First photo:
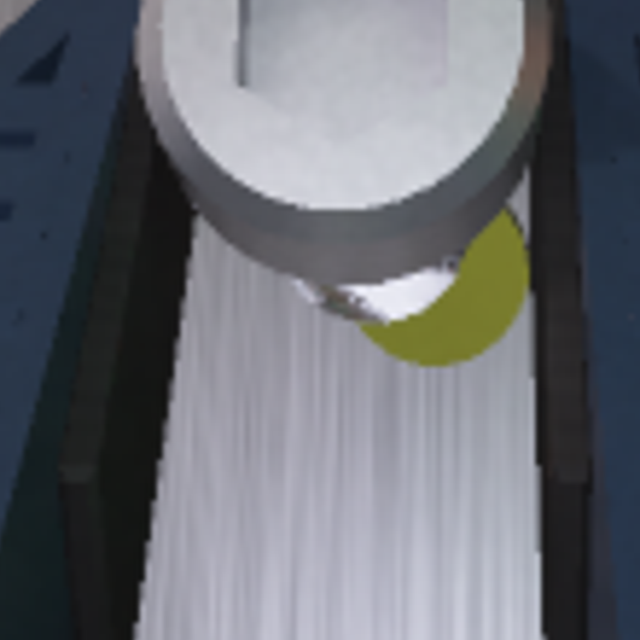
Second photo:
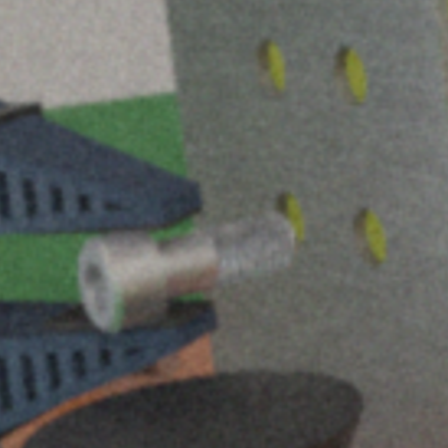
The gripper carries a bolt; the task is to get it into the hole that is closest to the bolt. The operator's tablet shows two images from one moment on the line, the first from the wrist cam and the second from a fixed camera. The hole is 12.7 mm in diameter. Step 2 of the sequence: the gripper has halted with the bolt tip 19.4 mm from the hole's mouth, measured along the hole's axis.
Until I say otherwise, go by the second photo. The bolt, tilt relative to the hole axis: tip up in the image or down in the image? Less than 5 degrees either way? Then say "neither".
neither

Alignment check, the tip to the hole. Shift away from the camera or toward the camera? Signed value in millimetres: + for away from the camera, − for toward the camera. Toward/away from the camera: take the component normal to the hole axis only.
-0.3
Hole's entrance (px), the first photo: (435, 265)
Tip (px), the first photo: (373, 221)
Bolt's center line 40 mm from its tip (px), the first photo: (344, 29)
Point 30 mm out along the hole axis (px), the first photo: (433, 158)
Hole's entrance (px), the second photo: (369, 238)
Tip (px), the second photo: (283, 241)
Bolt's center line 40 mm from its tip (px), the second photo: (101, 285)
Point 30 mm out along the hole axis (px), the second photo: (242, 271)
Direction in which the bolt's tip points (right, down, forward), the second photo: [0.81, -0.16, 0.56]
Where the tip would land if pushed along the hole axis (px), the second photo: (364, 220)
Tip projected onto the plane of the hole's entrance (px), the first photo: (381, 284)
